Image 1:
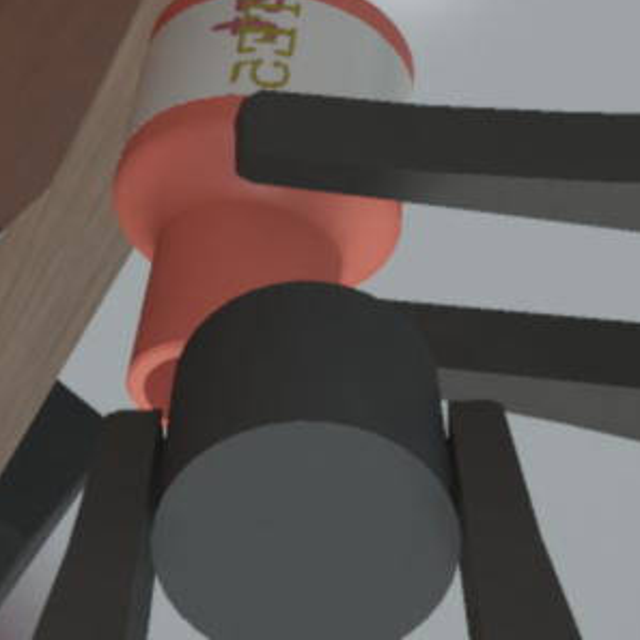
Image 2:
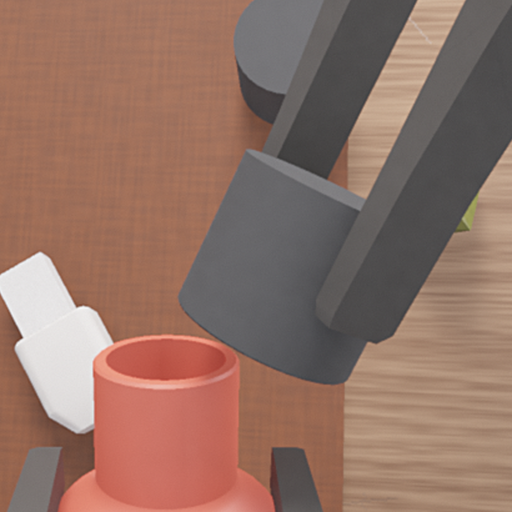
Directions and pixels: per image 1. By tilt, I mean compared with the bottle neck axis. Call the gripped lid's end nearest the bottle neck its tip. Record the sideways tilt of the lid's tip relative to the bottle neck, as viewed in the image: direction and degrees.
Left, 4°
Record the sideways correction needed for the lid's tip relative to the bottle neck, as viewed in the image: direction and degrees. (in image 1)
Right, 4°
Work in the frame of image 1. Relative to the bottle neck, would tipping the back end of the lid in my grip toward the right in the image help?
No
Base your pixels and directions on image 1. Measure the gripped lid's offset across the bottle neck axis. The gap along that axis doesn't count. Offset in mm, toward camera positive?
11.9 mm
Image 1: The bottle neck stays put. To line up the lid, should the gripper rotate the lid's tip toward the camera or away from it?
Rotate the tip 24° toward the camera.
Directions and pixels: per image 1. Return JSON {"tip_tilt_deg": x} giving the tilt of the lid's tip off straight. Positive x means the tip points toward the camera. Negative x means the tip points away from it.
{"tip_tilt_deg": -24}
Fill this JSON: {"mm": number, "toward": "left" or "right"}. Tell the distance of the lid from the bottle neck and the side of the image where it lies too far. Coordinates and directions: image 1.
{"mm": 7.7, "toward": "right"}
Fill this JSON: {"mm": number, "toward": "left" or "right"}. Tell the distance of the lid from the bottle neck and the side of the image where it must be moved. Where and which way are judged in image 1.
{"mm": 7.7, "toward": "left"}
